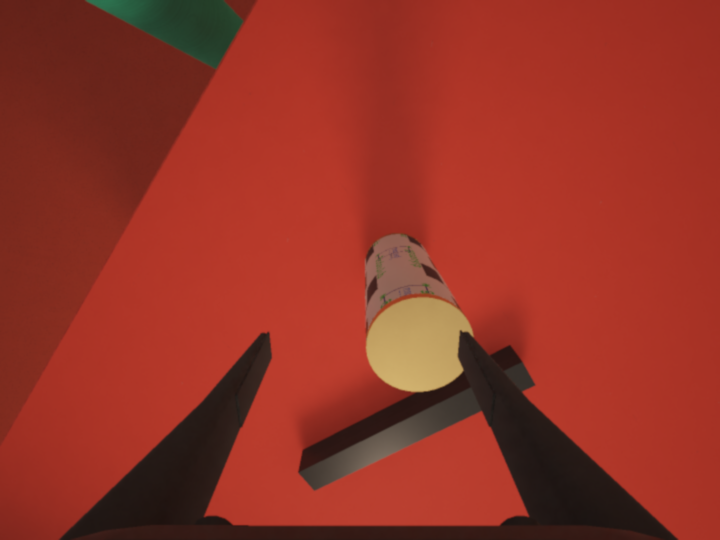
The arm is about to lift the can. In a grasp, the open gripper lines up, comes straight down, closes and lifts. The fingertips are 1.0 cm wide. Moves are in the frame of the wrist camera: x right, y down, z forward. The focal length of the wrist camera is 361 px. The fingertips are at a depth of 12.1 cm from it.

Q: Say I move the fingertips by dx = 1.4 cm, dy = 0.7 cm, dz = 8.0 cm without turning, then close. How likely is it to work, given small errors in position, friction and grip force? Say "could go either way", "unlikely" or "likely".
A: unlikely

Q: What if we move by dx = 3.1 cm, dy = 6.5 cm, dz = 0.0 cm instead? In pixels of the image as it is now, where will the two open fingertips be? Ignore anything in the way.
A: [361, 537] and [549, 537]

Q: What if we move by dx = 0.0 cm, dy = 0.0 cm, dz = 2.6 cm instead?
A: [286, 331] and [441, 330]

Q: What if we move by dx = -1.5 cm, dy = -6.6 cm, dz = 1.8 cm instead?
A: [243, 164] and [407, 163]

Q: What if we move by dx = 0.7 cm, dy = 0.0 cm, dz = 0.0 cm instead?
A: [290, 344] and [478, 343]

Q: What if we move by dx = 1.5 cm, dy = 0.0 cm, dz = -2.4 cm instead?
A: [303, 362] and [536, 361]

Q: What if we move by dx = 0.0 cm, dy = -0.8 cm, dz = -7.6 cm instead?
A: [120, 408] and [627, 406]

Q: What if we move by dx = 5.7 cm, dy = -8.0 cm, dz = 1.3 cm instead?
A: [433, 124] and [603, 122]

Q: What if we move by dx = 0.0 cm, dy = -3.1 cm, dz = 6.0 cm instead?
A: [300, 259] and [425, 258]
